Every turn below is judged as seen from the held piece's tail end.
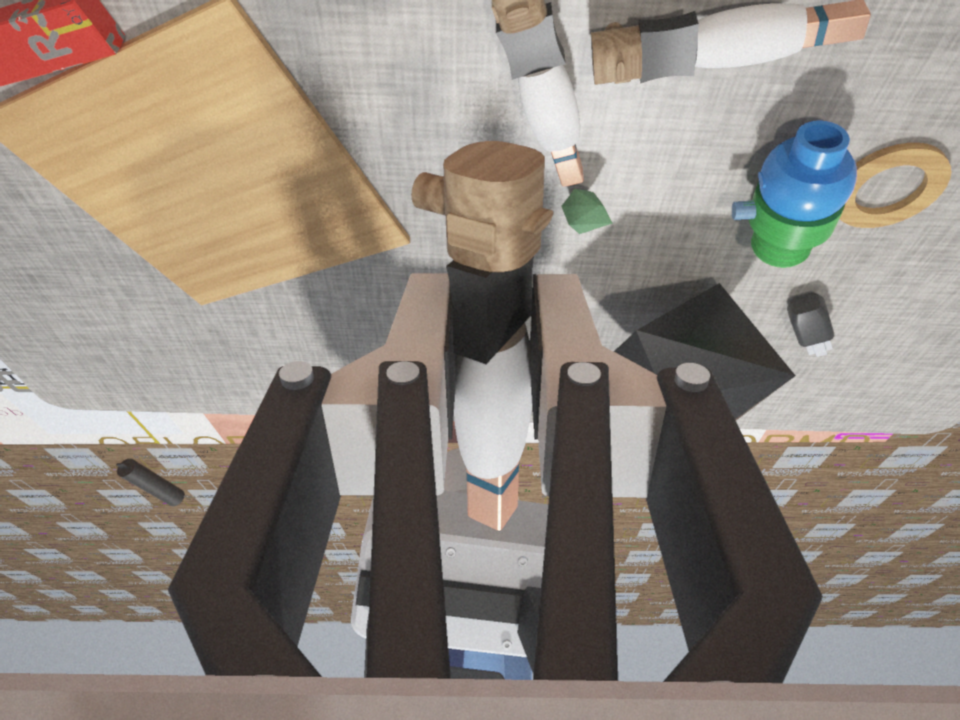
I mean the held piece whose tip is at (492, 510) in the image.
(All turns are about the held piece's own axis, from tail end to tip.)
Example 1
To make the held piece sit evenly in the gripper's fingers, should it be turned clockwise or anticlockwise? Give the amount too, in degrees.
Anticlockwise, 29°
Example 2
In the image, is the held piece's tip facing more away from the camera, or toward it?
Away
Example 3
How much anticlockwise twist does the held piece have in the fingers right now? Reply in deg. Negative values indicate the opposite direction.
-29
